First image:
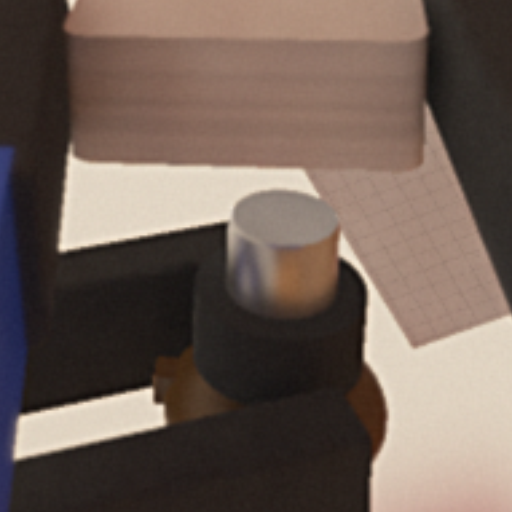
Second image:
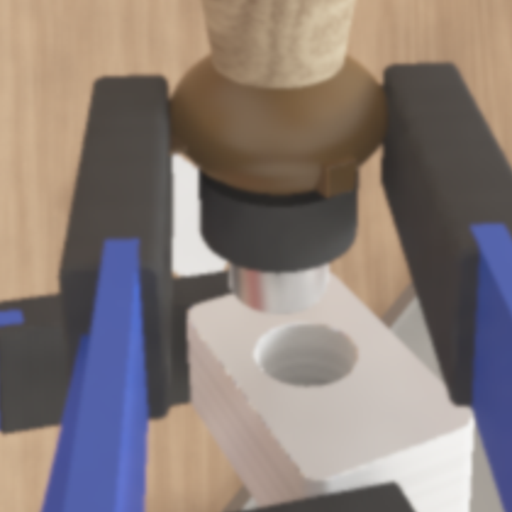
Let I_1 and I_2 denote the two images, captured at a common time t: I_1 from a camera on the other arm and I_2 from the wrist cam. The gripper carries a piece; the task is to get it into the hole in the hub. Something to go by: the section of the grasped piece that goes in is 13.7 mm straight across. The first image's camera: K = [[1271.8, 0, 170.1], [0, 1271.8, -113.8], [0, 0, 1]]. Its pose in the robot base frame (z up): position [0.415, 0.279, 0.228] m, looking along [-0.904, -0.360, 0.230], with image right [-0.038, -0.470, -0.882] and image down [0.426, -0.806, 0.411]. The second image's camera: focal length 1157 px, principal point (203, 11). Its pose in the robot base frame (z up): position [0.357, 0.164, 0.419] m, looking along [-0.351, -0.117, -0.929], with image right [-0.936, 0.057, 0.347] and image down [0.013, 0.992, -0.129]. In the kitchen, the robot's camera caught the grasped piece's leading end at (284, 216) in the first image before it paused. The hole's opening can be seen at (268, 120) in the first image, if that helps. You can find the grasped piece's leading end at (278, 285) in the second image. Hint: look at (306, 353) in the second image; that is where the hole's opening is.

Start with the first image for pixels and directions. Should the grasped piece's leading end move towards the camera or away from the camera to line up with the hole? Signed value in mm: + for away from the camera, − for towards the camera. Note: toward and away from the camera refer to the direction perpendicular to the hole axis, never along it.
3.4

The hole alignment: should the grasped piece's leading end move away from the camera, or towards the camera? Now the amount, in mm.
away, 3.4 mm

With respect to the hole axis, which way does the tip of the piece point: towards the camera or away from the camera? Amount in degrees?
0°
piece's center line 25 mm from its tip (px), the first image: (275, 389)
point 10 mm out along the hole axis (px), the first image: (268, 193)
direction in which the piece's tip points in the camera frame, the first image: [0.02, -0.96, -0.28]
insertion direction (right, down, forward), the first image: [-0.03, -0.96, -0.29]
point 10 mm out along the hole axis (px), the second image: (306, 293)
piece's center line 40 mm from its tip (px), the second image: (277, 23)
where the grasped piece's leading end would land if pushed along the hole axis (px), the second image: (279, 351)
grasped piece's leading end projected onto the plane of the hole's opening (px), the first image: (284, 133)

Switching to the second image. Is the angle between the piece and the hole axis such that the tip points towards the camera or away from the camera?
away

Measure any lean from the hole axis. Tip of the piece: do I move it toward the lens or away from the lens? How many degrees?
Toward the lens, 3°

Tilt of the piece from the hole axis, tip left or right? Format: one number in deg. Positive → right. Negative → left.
-1
